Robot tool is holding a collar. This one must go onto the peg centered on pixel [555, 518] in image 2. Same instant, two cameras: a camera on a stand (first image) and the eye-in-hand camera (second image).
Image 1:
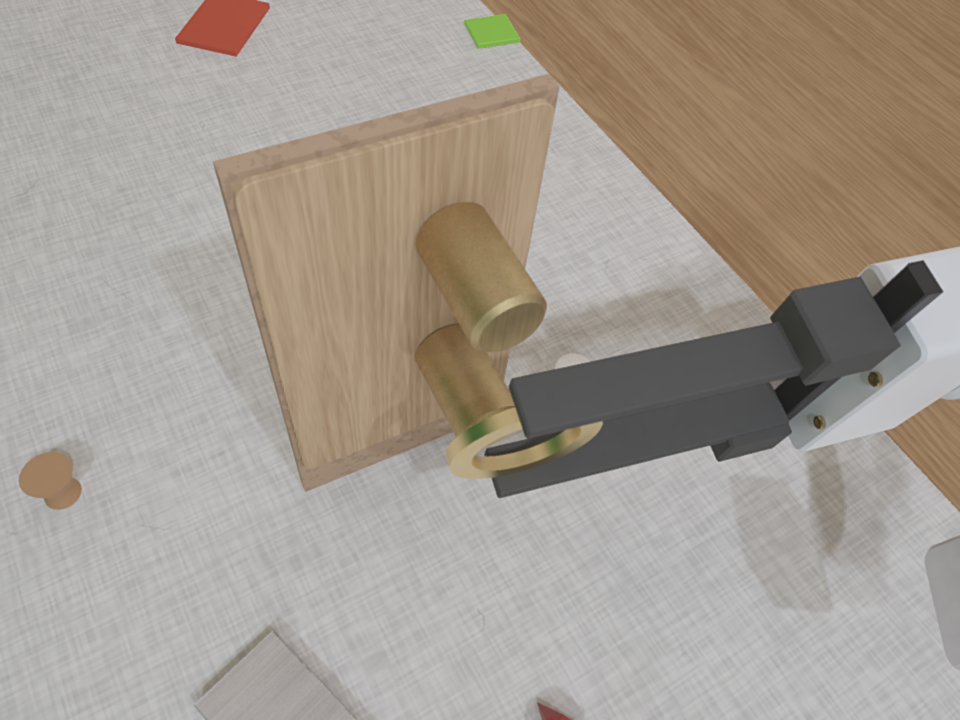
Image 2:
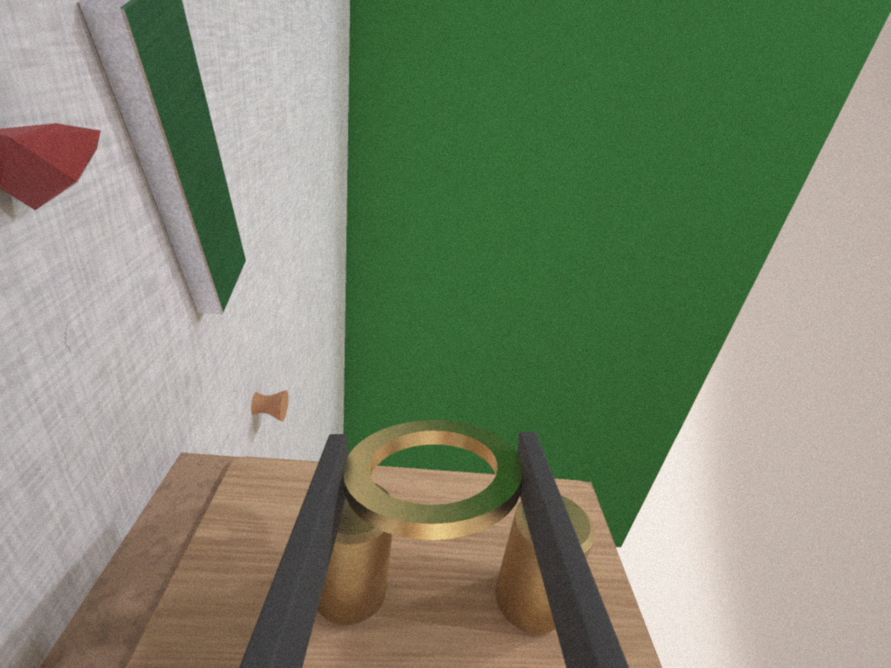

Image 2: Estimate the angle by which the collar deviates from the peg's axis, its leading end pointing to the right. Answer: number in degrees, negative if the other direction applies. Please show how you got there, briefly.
Leading end at [433, 477]
10 mm back along its center line: [433, 445]
If it were straight, that would be at [437, 449]
The difference has a component of 5.8 px to the left
At about 3.76 px/mm, that's 5.8 / 3.76 = 1.5 mm
Its back end leans asin(1.5 / 10) = 9° that way, so its leading end points to the right
Answer: 9

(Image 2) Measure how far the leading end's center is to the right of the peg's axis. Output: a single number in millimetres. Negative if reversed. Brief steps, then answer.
Leading end at [433, 477], peg at [555, 518]
Gap along the axis ≈ 13.4 mm
Pushed straight on, it lands at [428, 512]
Its miss has a component of 125.7 px to the left
Scale that way ≈ 3.53 px/mm
Offset = 125.7 / 3.53 = 35.6 mm
Answer: -35.6

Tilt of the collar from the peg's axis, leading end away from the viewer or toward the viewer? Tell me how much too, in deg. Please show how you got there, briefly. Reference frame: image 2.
Leading end at [433, 477]
10 mm back along its center line: [433, 445]
If it were straight, that would be at [437, 449]
The difference has a component of 3.4 px away from the viewer
At about 2.61 px/mm, that's 3.4 / 2.61 = 1.3 mm
Its back end leans asin(1.3 / 10) = 7° that way, so its leading end points toward the viewer
Answer: 7° toward

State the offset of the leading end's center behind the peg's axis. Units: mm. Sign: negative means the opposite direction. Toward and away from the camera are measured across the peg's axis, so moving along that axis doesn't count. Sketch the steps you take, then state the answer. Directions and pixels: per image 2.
Image 2: leading end at [433, 477], peg at [555, 518]
Image 1: leading end at [521, 433], peg at [512, 328]
Let g be the gap along the axis, d the offset away from image 2's camera, and s the offset to the right in image 2
s ≈ -35.6 mm
In image 2 it looks -2.6 mm out along the axis: 0.71 g + 0.7 d + 0.11 s = -2.6
In image 1 it looks 28.3 mm out along the axis: 0.88 g - 0.31 d - 0.36 s = 28.3
Solving: g = 13.5 mm, d = -11.8 mm
Answer: -11.8
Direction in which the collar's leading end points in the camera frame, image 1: [-0.28, -0.87, 0.42]
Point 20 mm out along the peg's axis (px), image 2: [572, 467]
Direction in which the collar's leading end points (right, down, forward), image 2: [0.00, 0.95, 0.32]
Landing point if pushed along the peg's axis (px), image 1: [501, 397]
